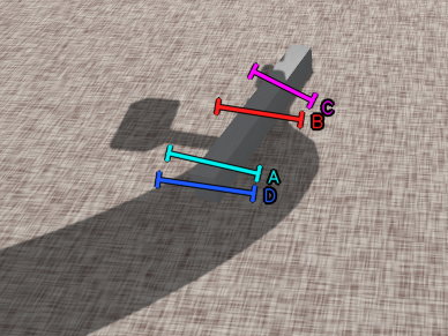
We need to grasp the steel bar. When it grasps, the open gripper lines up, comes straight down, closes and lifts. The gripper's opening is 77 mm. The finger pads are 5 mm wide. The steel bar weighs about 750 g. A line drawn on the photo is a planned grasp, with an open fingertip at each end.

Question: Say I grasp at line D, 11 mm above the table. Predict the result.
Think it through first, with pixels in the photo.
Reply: Open fingertips: (158, 179) and (253, 193)
Way in: clear.
The fingers overlap it by 13 mm from their tips.
Width at the pads: 19 mm
Once gripped, the pads press on it head-on.
Weight: about 750 g
Center of mass: (260, 113), 99 mm horizontally from the middle of where it's gripped
That's more twist than the pads can resist.
Answer: It swings in the fingers, since they grip too far from its center of mass.
